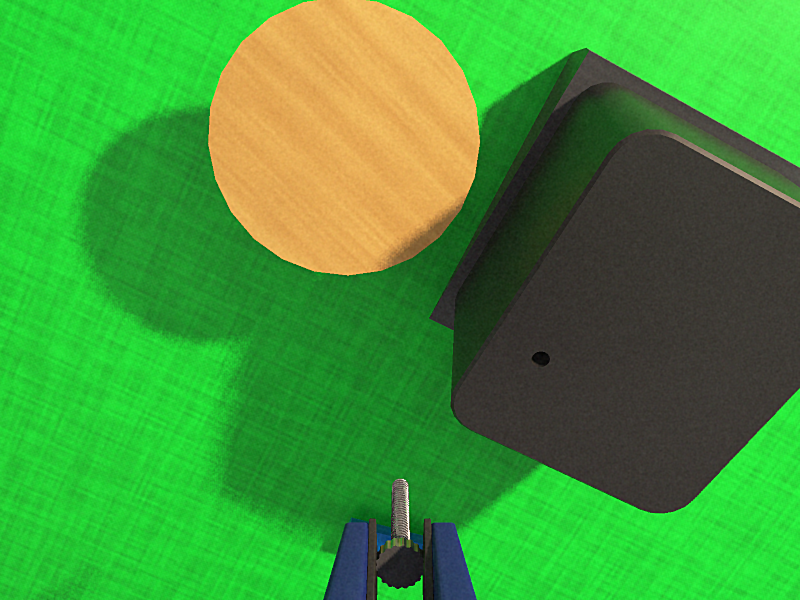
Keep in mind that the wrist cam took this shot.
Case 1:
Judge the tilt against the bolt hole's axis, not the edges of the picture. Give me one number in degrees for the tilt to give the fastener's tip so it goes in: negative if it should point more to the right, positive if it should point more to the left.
-6°

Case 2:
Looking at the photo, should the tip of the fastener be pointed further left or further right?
It should be pointed further right.

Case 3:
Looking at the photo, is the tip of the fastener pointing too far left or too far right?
It's pointing too far left.

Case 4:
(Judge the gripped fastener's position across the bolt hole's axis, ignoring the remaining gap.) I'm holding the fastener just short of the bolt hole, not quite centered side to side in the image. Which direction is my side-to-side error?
Leftward.

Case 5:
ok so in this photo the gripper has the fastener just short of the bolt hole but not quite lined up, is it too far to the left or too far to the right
too far to the left

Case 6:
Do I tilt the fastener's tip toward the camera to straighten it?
Yes.

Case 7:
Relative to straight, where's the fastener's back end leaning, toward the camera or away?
It's leaning toward the camera.

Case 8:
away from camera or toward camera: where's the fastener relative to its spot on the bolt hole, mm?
away from camera, 15.0 mm
